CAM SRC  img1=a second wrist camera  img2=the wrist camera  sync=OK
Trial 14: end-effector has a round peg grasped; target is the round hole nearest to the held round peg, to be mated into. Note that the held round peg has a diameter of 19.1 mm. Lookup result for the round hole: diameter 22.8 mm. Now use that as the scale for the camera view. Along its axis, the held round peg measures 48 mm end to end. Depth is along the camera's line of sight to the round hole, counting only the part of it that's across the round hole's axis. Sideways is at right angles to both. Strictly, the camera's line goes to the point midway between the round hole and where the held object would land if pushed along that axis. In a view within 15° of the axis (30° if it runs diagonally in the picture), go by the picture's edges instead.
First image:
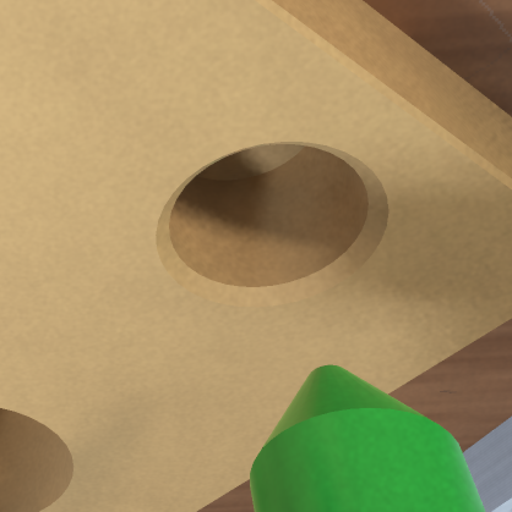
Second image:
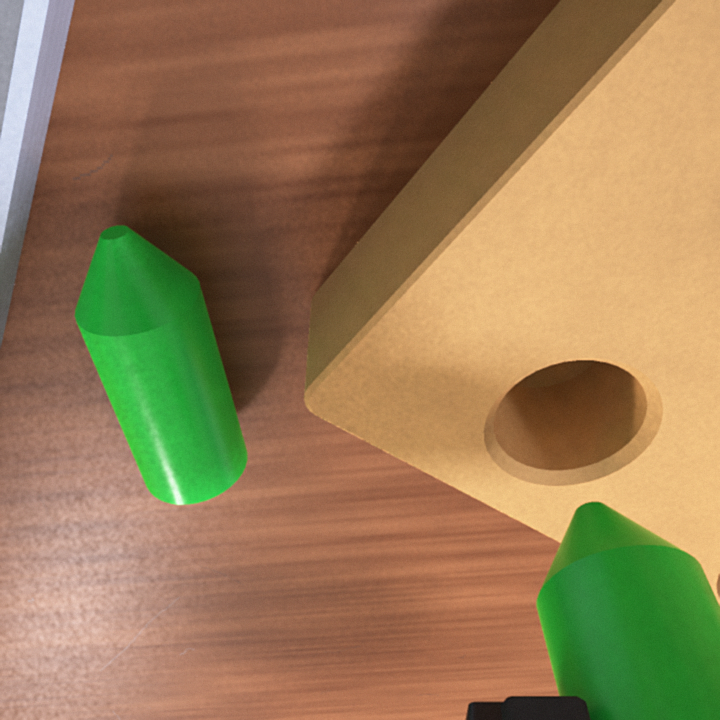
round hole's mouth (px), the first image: [270, 230]
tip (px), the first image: [327, 378]
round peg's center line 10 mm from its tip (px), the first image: [351, 461]
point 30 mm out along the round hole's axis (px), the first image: [339, 460]
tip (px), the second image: [590, 511]
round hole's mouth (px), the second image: [572, 426]
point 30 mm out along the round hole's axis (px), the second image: [631, 604]
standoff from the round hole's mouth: 18.5 mm
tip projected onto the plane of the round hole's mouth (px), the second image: [558, 411]
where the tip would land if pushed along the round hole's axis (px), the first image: [287, 249]
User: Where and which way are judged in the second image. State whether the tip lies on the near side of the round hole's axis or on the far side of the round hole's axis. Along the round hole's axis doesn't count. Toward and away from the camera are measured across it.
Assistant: near side
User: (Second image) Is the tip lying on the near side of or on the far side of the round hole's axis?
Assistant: near side
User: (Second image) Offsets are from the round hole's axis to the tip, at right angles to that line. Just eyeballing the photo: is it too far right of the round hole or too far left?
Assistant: It's too far left.
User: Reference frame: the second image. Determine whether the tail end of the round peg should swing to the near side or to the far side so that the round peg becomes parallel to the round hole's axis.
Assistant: near side
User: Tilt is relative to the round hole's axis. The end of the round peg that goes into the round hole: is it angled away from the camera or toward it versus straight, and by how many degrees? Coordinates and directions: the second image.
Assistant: Toward the camera, 4°
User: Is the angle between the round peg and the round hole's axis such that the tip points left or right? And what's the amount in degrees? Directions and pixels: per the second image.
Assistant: left, 1°
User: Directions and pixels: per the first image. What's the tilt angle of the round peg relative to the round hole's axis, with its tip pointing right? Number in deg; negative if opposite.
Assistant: 1
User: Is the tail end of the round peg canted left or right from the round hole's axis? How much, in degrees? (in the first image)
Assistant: left, 1°
